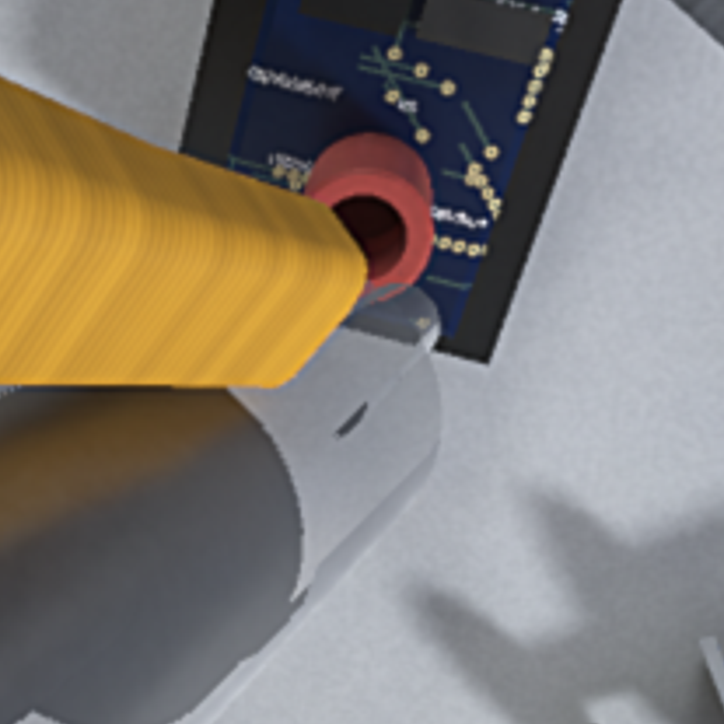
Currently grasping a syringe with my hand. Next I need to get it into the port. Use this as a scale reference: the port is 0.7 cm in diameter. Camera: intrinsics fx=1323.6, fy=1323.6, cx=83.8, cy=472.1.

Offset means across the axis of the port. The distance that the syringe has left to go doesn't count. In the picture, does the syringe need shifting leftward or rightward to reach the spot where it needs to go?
It needs shifting leftward.

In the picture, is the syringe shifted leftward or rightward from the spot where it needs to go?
It's shifted rightward.

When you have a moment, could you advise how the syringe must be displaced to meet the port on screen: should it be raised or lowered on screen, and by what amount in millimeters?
Lowered, 2.4 mm

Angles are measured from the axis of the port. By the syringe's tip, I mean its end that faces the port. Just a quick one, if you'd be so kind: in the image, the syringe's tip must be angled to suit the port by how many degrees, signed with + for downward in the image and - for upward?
-1.6°

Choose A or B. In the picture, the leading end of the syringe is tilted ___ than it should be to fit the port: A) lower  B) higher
A

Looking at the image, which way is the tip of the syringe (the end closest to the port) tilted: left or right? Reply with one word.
right

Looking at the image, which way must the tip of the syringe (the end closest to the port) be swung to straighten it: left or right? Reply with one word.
left

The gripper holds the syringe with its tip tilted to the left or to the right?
The tip is tilted to the right.
